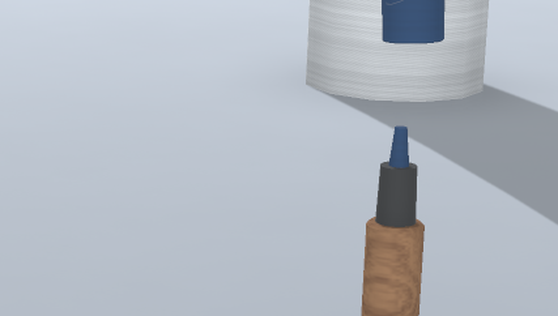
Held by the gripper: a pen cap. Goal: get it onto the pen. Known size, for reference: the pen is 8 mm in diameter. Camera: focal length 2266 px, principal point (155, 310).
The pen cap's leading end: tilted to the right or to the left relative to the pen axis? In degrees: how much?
Right, 3 degrees

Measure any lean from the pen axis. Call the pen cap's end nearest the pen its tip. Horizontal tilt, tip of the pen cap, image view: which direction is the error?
Right

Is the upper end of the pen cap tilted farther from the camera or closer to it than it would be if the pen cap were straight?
farther

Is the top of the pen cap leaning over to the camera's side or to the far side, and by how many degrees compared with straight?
To the far side, 3 degrees.

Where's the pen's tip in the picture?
(401, 127)

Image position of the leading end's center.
(413, 40)

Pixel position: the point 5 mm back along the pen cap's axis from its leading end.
(413, 14)

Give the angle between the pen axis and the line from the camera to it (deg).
78 degrees

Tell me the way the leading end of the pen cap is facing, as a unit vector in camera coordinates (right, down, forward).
[0.02, 0.97, 0.23]

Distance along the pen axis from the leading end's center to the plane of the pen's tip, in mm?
17 mm

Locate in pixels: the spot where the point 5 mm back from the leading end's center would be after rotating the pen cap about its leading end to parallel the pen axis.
(414, 14)

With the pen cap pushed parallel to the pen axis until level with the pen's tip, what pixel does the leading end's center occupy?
(407, 127)
